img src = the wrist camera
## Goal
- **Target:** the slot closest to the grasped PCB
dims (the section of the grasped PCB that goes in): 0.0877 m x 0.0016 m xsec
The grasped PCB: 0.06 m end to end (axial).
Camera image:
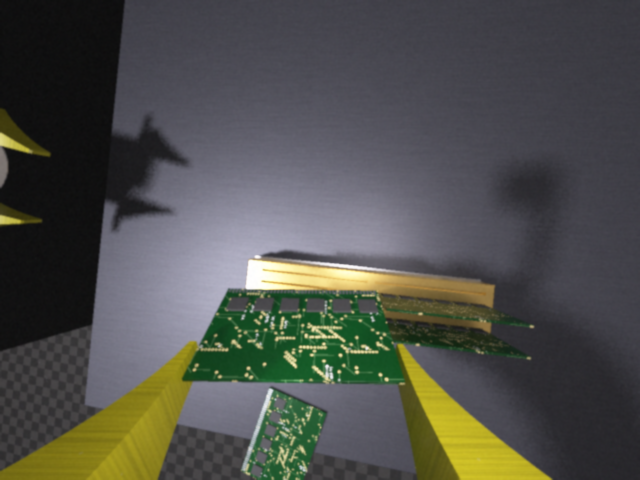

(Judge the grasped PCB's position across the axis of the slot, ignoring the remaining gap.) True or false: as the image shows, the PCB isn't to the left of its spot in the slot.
False
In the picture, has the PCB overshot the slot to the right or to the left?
It has overshot to the left.
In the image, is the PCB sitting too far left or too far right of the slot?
Left
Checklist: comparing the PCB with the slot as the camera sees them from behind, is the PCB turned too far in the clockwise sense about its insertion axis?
No
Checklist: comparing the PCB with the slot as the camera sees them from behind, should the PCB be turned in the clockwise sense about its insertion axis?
Yes
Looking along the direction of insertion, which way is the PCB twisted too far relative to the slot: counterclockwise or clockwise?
counterclockwise
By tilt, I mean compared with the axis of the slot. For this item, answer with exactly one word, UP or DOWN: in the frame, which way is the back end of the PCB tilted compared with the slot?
DOWN
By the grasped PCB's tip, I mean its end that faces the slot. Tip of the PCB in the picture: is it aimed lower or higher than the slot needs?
higher
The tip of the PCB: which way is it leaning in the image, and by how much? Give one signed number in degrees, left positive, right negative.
2.6°
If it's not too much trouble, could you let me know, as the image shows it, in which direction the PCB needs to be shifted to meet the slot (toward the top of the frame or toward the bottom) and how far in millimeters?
Toward the top of the frame, 1.3 mm
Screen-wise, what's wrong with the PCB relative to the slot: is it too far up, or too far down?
It's too far down on the screen.
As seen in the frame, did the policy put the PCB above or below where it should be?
Below
